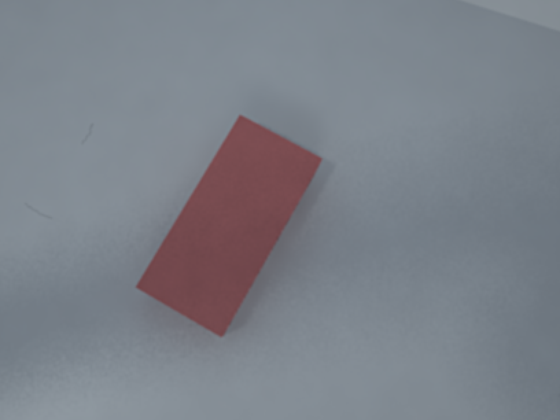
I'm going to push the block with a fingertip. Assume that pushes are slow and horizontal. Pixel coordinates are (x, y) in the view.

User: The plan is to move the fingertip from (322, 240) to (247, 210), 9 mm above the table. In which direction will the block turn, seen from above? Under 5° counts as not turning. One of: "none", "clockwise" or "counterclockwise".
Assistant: counterclockwise
